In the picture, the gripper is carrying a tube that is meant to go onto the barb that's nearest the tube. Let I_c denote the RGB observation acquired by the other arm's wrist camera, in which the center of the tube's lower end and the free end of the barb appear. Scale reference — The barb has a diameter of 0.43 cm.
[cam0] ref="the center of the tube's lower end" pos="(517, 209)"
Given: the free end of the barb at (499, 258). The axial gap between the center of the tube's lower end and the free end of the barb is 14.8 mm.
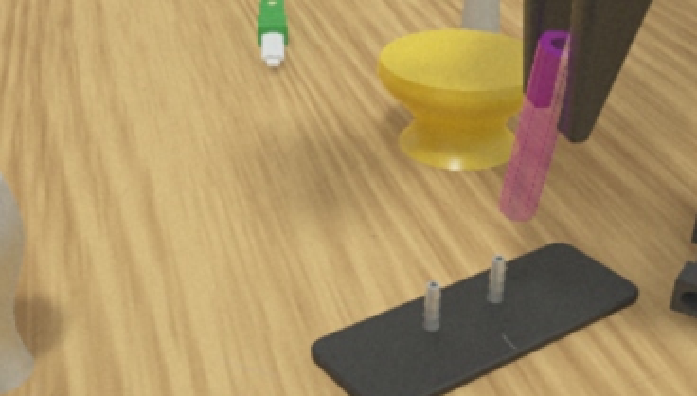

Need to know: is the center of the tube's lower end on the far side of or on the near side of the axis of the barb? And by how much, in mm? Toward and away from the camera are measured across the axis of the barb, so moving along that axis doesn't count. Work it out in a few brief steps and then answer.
Bottom at (517, 209), barb at (499, 258)
Gap along the axis ≈ 14.8 mm
Pushed straight on, it lands at (512, 257)
Its miss has a component of 1.9 px to the far side
Scale that way ≈ 2.01 px/mm
Offset = 1.9 / 2.01 = 0.9 mm
=> far side, 0.9 mm
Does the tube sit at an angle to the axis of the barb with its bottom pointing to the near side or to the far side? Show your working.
If it were straight, the tube would be seen about 61° from end-on
It's seen about 46° from end-on
Its upper end leans 61 - 46 = 15° to the near side, so its bottom points to the far side
=> far side
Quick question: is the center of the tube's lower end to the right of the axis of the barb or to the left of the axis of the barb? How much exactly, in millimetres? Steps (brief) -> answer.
Bottom at (517, 209), barb at (499, 258)
Gap along the axis ≈ 14.8 mm
Pushed straight on, it lands at (512, 257)
Its miss has a component of 13.0 px right
Scale that way ≈ 3.81 px/mm
Offset = 13.0 / 3.81 = 3.4 mm
=> right, 3.4 mm
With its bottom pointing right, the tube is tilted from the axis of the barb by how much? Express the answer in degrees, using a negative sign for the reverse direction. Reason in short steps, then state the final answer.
Bottom at (517, 209)
50 mm back along its center line: (559, 50)
If it were straight, that would be at (536, 21)
The difference has a component of 25.2 px right
At about 4.47 px/mm, that's 25.2 / 4.47 = 5.6 mm
Its upper end leans asin(5.6 / 50) = 6° that way, so its bottom points left
=> -6
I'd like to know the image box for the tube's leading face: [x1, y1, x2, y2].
[498, 196, 535, 222]
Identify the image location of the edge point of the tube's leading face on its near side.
(515, 222)
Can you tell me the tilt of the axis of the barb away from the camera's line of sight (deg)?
58°
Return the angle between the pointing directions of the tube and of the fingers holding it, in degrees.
17°
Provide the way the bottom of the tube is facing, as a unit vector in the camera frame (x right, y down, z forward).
[-0.09, 0.68, 0.73]
